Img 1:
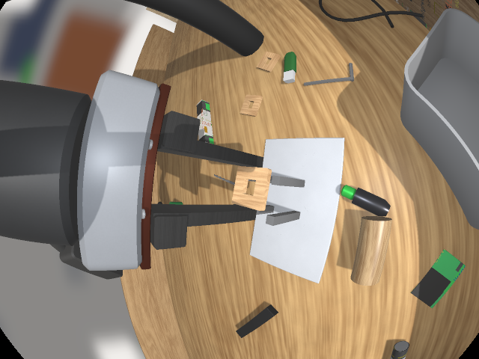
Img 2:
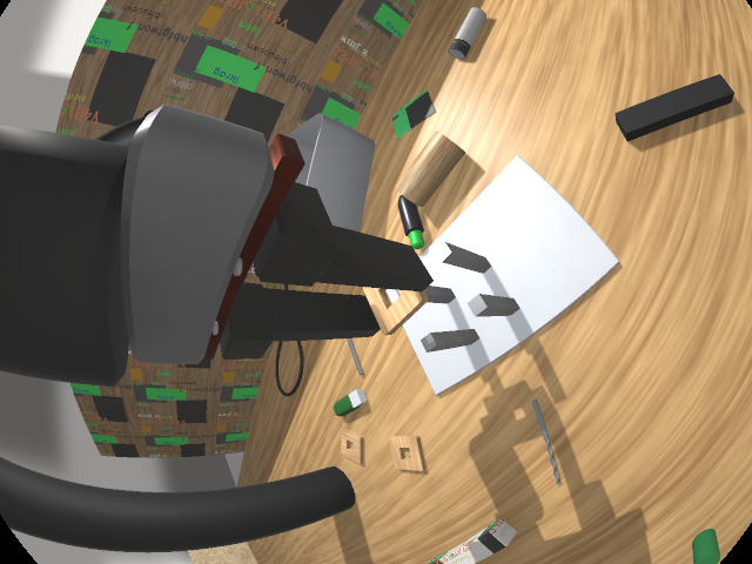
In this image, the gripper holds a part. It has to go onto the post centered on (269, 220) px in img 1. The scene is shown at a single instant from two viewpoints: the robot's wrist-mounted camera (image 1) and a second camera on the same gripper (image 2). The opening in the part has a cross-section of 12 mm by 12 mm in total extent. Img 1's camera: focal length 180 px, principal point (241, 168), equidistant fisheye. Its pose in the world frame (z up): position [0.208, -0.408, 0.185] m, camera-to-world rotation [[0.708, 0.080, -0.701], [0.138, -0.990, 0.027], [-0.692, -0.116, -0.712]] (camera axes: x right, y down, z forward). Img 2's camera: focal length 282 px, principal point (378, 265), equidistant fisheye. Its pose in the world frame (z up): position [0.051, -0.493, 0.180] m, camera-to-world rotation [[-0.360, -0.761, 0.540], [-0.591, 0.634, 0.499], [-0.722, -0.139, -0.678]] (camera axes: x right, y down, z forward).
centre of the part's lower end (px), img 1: (252, 187)
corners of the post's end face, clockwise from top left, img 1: (266, 214), (274, 216), (272, 225), (265, 223)
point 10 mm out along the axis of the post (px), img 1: (262, 221)
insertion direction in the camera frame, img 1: [0.69, 0.12, 0.71]
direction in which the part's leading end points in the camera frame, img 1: [0.68, 0.19, 0.71]
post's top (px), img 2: (443, 251)
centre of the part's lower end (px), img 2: (396, 293)
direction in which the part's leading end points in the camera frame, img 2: [0.76, 0.09, 0.64]
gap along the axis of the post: 18.1 mm
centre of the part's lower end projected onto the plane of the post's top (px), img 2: (417, 295)
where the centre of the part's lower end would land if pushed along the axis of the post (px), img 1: (265, 188)

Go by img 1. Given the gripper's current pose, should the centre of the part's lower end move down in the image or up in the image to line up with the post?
down

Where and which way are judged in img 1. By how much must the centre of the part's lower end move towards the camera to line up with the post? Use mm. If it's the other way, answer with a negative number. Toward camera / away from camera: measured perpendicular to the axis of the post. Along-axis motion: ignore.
2.3

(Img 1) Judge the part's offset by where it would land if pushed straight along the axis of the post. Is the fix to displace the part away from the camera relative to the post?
No

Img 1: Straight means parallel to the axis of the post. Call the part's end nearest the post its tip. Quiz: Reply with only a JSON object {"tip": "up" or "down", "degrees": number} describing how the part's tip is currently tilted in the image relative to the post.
{"tip": "down", "degrees": 4}

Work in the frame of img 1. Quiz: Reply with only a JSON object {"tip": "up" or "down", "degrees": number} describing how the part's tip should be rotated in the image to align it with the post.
{"tip": "up", "degrees": 4}

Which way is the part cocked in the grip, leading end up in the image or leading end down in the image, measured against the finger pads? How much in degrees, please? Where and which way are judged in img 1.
Unclear from this view: probably between 15 degrees up and 24 degrees down. I'd look again from closer, or from another side.

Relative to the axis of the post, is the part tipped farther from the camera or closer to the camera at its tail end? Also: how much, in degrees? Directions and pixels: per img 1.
1 degree closer
